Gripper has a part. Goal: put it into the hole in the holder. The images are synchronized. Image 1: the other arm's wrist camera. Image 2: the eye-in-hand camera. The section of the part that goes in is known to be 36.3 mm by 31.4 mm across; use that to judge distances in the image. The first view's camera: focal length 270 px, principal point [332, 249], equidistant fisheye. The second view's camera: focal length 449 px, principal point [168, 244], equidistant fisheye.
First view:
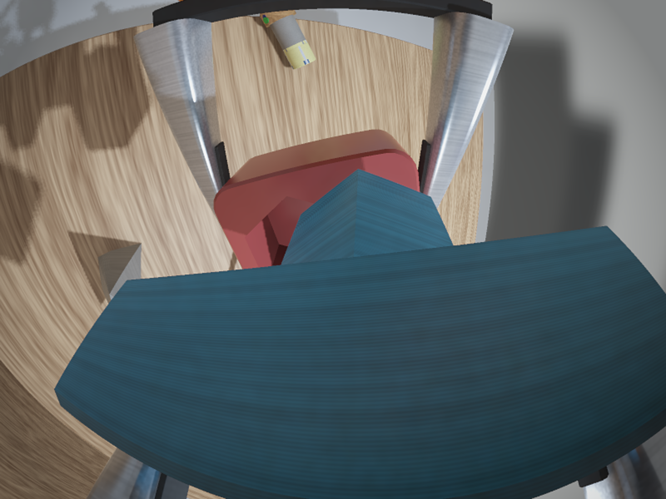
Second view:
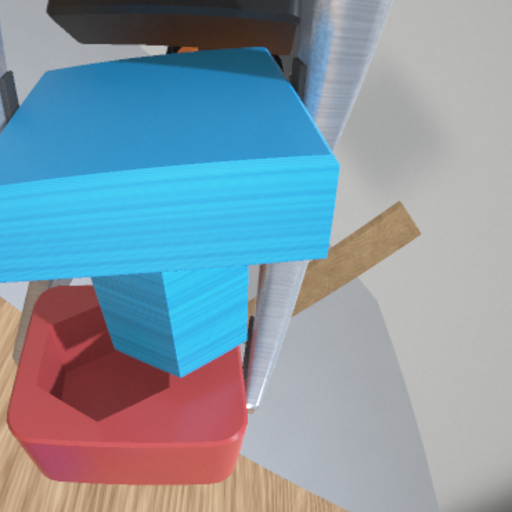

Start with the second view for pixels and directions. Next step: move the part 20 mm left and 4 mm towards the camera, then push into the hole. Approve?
Not yet. Swing the part's tail end 5 degrees right, pivoting on its leading end. Then make that move, and guide it straight in.
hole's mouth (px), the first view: [306, 253]
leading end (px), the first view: [370, 236]
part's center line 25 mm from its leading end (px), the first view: [371, 314]
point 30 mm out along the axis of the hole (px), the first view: [293, 336]
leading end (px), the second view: [179, 316]
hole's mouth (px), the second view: [104, 355]
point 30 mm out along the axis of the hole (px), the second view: [85, 271]
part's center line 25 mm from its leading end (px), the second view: [168, 240]
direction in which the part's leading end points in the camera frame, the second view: [0.11, 0.75, 0.65]
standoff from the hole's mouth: 7 mm
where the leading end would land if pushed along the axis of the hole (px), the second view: [180, 334]
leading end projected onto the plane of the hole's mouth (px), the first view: [367, 222]
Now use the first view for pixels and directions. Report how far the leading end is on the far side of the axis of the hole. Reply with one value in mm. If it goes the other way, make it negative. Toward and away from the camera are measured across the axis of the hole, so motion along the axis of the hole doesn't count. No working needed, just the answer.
-11
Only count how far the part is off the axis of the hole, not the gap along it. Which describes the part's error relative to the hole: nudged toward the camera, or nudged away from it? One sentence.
It's nudged toward the camera.
